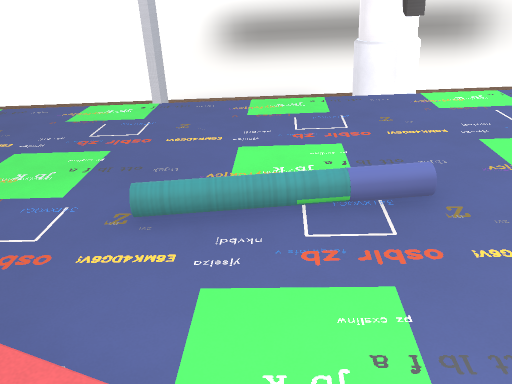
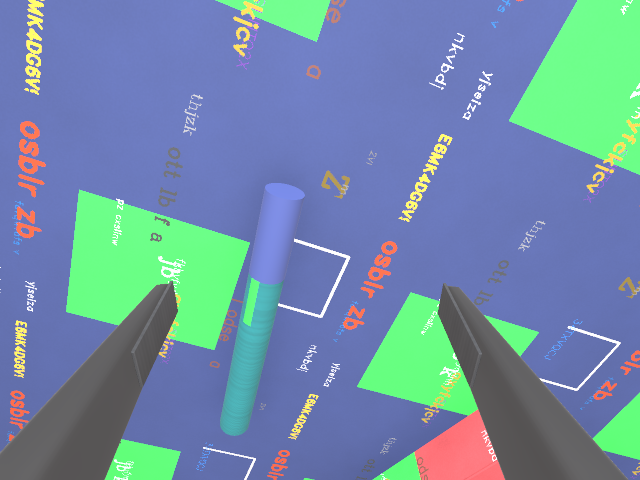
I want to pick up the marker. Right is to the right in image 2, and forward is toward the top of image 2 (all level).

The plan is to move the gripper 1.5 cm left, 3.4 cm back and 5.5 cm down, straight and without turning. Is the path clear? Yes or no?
Yes

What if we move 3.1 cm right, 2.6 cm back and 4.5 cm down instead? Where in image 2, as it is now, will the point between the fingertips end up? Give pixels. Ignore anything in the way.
(393, 282)

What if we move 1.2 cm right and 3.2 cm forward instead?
(365, 173)

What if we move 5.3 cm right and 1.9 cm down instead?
(492, 257)

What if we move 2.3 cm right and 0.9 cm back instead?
(400, 326)
